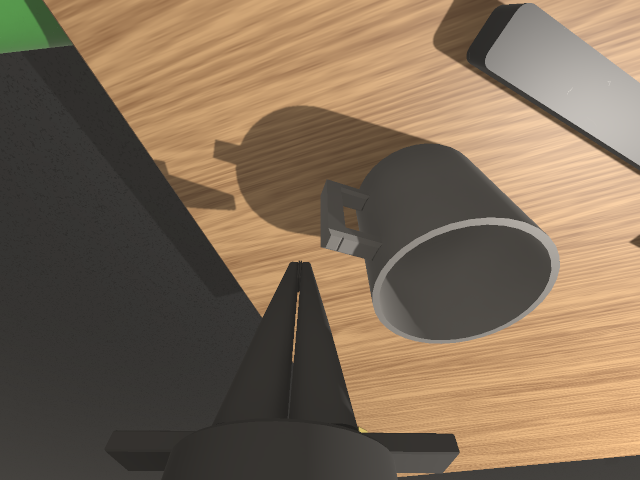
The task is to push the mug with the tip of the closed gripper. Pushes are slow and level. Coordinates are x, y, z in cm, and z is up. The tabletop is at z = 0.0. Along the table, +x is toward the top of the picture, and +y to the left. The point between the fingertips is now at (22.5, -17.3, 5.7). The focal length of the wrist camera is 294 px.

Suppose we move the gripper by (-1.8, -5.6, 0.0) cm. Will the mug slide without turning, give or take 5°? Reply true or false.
false

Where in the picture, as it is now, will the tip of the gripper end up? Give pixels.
(389, 289)

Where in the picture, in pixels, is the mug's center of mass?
(422, 229)

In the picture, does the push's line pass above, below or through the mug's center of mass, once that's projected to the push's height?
Below it

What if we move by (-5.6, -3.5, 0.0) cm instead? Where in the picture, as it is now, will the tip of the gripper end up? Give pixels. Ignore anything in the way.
(353, 326)
